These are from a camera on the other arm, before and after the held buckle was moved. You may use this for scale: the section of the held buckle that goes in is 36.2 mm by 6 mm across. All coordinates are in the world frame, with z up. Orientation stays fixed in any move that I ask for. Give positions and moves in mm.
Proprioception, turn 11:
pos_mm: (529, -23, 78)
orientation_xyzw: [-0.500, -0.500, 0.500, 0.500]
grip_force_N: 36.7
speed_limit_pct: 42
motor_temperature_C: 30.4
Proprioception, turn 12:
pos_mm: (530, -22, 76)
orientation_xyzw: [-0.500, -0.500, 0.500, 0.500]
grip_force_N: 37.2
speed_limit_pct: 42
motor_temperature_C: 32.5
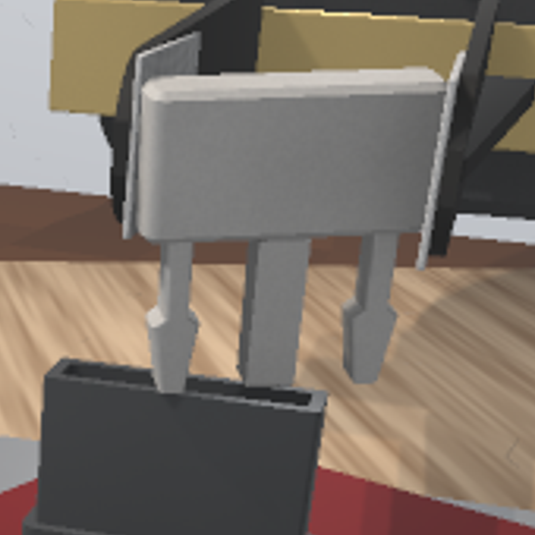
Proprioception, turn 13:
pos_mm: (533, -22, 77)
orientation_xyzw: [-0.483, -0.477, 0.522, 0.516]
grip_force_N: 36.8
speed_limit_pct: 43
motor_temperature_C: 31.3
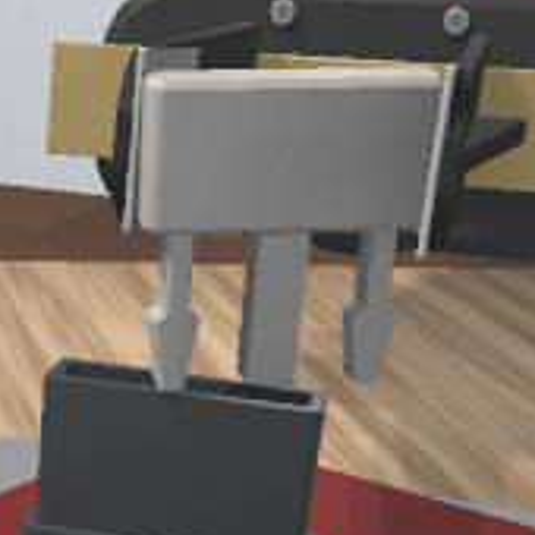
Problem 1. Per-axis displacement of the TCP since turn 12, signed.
(3, 0, 1)
